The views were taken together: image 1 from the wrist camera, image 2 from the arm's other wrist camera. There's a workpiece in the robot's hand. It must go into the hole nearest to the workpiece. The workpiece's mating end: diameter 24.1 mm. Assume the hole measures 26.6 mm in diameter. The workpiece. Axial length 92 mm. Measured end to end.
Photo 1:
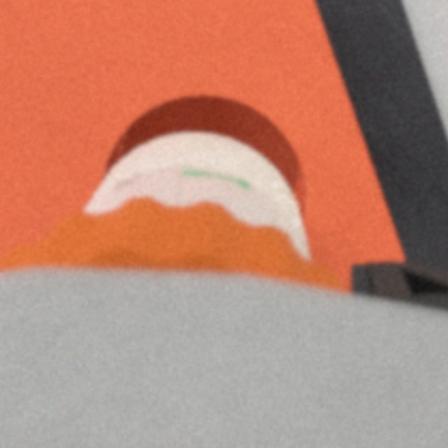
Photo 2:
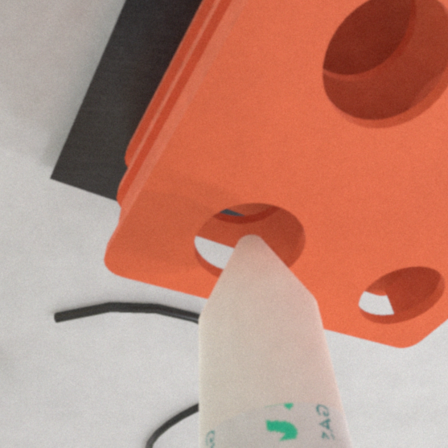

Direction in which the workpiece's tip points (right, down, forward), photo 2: [-0.19, -0.64, 0.74]
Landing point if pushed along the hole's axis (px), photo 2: (250, 243)
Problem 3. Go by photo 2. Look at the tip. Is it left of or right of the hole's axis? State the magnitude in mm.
0.1 mm left
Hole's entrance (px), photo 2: (251, 245)
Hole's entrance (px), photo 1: (203, 198)
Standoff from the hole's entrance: 0.1 mm
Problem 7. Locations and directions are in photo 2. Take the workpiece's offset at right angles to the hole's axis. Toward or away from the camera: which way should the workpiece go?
Away from the camera
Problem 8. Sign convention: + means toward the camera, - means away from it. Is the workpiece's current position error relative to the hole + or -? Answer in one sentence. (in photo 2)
The error is +.
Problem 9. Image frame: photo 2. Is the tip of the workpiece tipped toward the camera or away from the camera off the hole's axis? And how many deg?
0 deg
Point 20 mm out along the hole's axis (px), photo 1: (198, 230)
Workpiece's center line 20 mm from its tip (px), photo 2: (259, 312)
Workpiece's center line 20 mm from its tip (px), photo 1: (195, 237)
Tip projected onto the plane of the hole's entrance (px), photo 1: (201, 204)
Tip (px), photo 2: (250, 243)
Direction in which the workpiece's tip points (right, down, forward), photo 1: [-0.01, -0.26, 0.97]
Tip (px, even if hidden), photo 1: (201, 204)
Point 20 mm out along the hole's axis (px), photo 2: (259, 314)
